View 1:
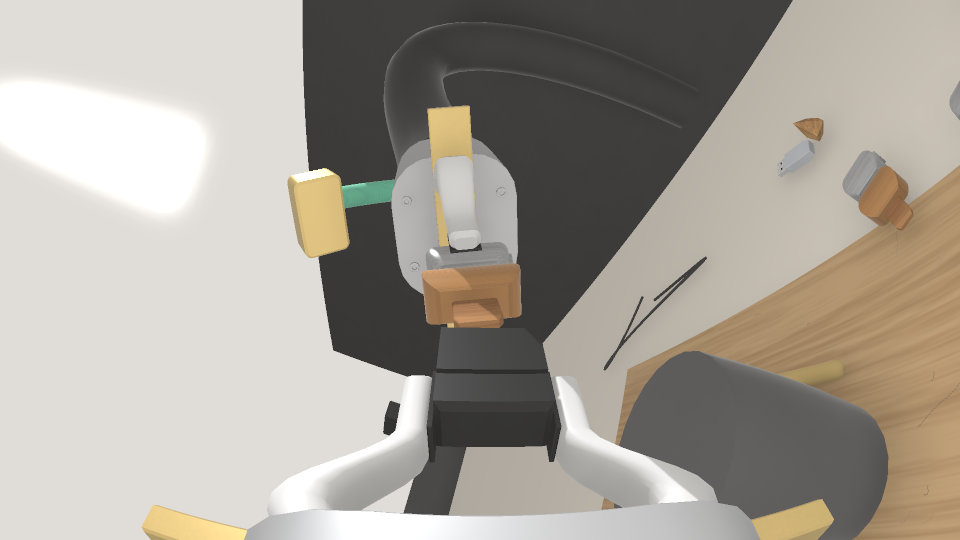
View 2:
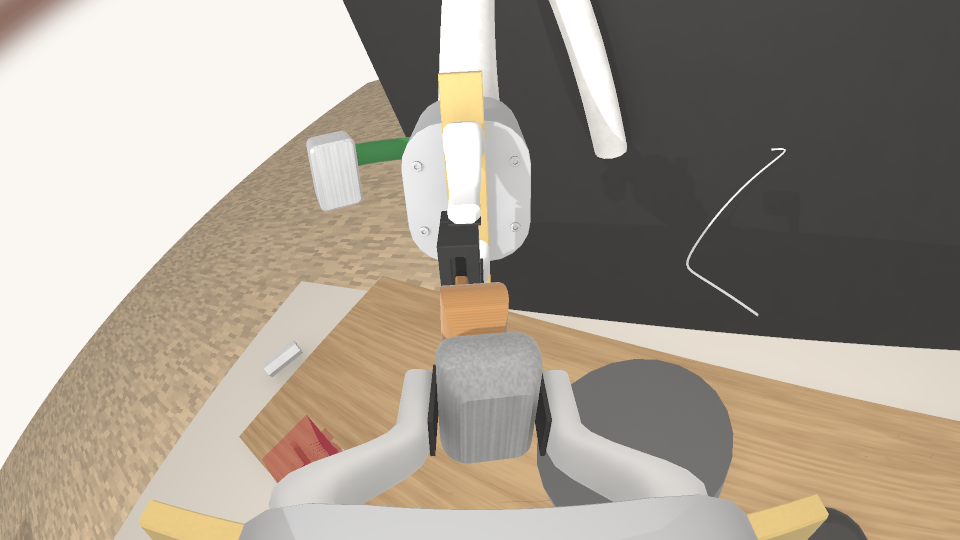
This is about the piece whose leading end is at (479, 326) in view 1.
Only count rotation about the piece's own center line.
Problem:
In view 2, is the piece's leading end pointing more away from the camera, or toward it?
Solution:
Away
